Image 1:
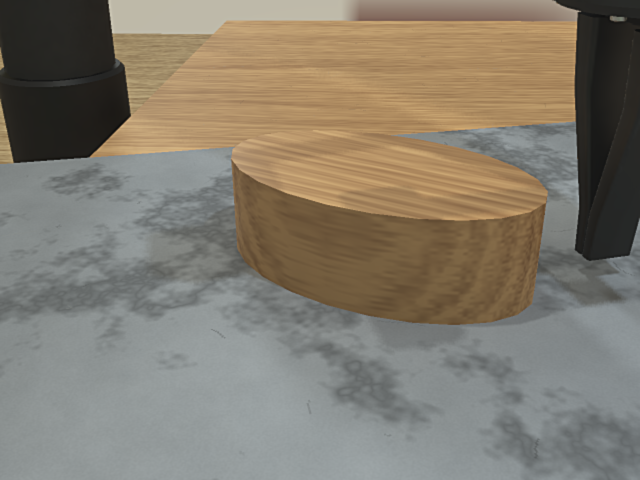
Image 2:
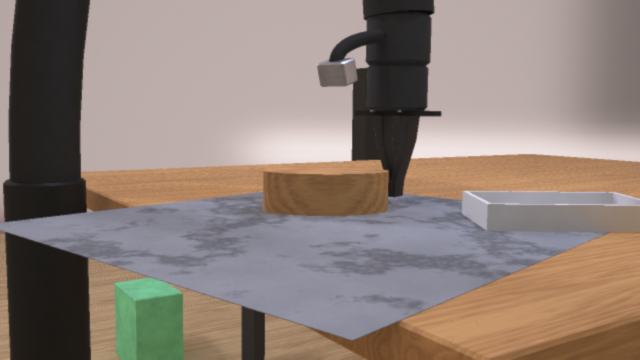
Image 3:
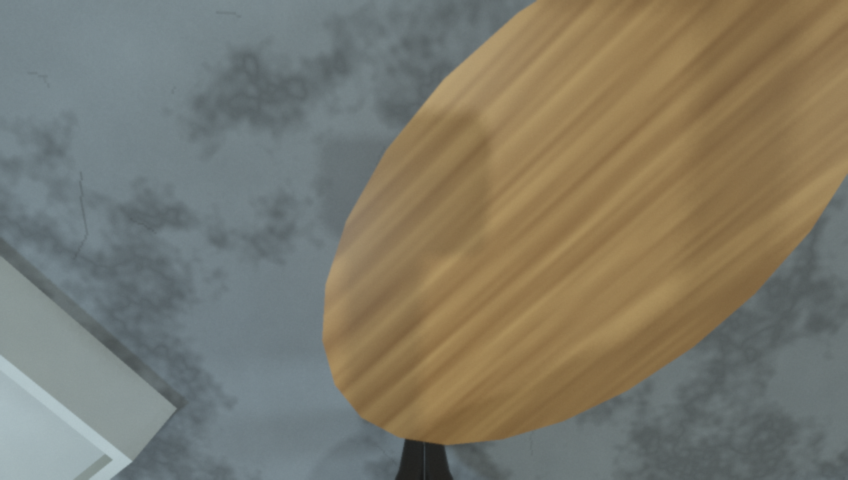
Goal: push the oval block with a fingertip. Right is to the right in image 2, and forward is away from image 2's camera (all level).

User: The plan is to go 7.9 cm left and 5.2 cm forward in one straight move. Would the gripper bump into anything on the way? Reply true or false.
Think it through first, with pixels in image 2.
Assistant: Path of the gripper's tip: (394, 196) to (323, 189)
Height above the table: 0.9 cm to 0.9 cm
Nothing is in the way.
Answer: false
